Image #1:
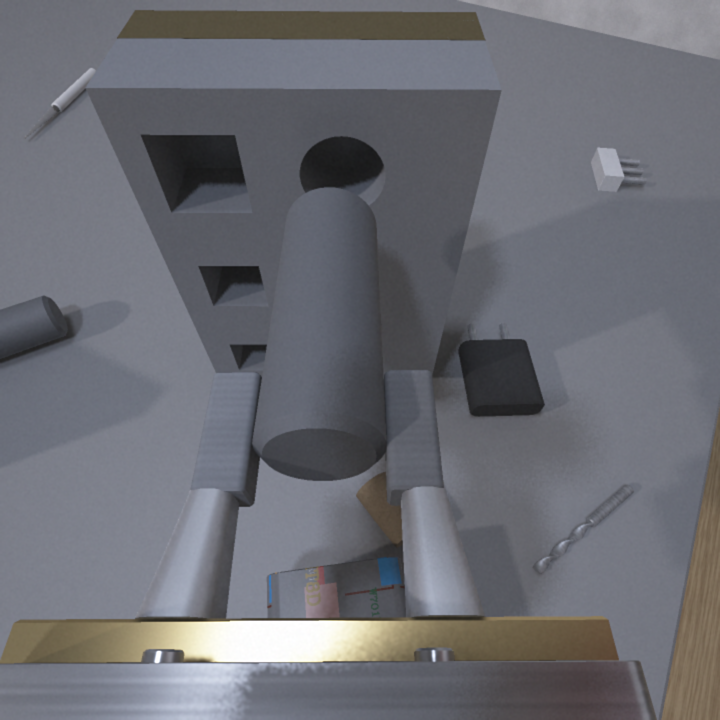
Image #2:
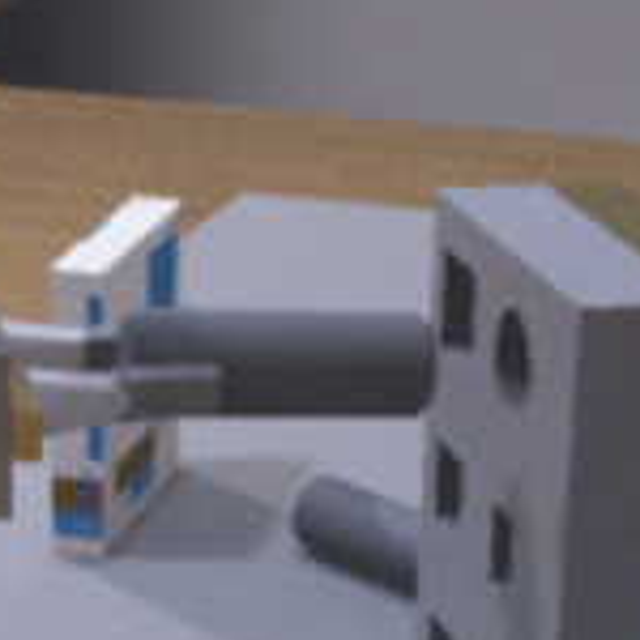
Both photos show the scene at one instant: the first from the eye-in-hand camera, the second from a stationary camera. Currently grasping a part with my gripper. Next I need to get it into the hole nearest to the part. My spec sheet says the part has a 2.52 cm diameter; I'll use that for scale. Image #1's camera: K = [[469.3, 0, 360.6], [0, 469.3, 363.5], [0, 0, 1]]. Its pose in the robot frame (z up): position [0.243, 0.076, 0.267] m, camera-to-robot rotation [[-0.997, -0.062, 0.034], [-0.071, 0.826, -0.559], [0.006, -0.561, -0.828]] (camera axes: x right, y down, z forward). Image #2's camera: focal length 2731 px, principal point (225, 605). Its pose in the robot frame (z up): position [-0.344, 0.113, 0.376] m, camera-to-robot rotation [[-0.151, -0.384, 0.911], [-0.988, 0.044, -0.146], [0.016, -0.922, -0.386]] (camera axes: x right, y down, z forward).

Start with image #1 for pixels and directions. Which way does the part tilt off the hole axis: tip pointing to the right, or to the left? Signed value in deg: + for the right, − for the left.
0

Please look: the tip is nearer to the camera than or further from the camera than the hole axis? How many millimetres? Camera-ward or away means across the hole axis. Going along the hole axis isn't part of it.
0.6 mm further

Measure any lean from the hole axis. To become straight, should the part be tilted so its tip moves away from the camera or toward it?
It should be tilted so its tip moves toward the camera.
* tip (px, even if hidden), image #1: (331, 224)
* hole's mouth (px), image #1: (342, 177)
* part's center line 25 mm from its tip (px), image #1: (328, 285)
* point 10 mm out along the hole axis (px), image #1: (342, 198)
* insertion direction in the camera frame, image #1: [0.00, -0.83, 0.56]
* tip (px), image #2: (423, 365)
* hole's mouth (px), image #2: (512, 363)
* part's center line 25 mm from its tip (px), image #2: (321, 364)
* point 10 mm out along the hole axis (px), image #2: (472, 365)
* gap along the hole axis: 21.2 mm
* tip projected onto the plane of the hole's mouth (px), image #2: (508, 361)
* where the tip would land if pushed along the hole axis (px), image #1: (333, 178)
